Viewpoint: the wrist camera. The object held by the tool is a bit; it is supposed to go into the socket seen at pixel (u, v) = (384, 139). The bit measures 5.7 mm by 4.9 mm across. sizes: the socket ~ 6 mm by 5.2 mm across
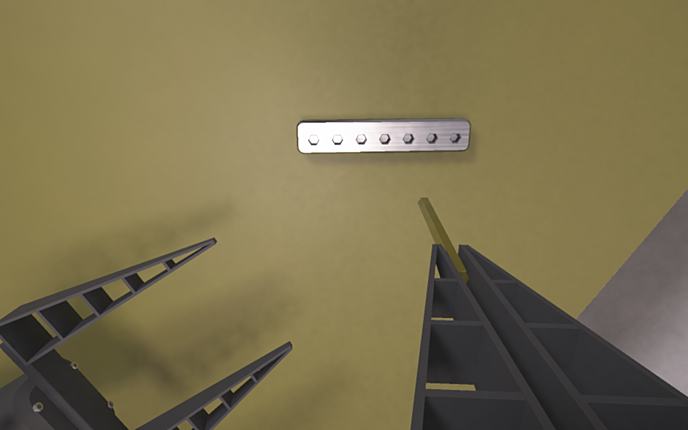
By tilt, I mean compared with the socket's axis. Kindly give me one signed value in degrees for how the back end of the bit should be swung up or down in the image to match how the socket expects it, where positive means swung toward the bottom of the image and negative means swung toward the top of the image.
-2°

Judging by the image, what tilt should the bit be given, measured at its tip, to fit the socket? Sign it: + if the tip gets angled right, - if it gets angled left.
-4°

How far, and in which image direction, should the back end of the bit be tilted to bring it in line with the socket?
4° to the right

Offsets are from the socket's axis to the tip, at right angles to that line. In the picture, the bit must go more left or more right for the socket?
More left

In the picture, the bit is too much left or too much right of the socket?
Too much right

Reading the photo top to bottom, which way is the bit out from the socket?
Toward the bottom
